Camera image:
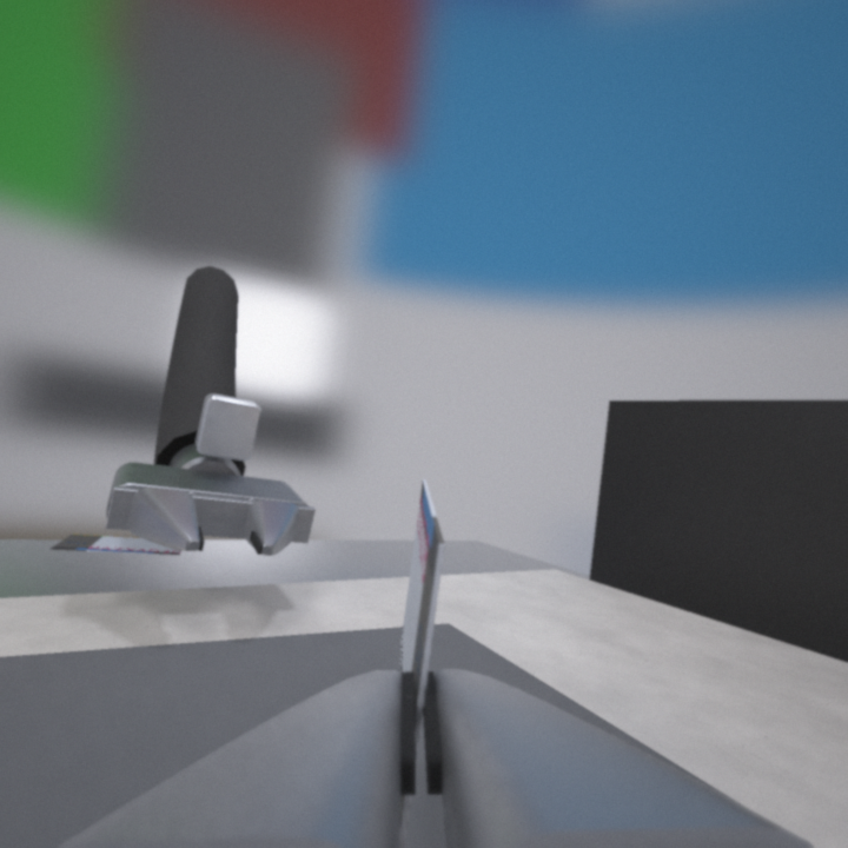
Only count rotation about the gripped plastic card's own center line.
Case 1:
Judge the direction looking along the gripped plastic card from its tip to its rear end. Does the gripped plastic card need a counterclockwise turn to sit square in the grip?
No
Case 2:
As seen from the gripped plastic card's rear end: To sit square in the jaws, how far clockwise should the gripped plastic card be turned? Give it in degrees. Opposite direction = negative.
-7.5
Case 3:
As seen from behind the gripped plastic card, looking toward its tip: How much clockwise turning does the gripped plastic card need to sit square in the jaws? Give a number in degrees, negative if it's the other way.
-7.5
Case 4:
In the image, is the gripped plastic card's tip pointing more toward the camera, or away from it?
Away
